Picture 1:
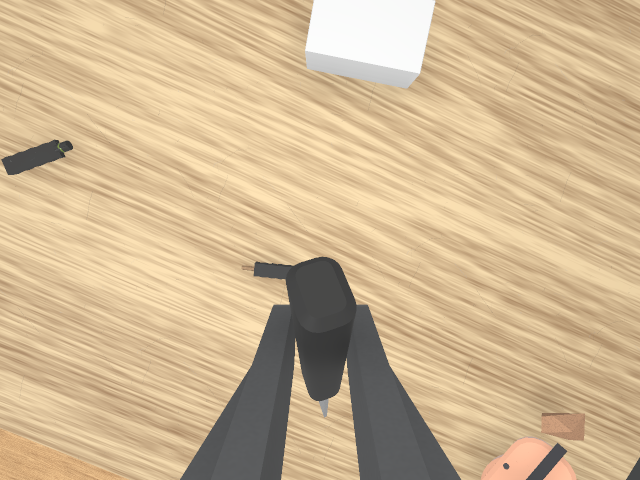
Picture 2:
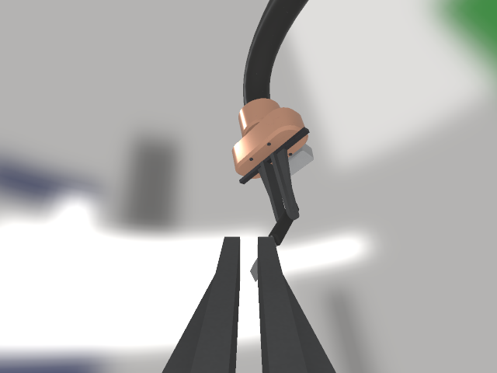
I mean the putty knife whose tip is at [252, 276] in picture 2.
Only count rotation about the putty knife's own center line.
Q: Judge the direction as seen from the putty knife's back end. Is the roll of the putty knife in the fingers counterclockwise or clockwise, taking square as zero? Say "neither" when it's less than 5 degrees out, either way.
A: counterclockwise
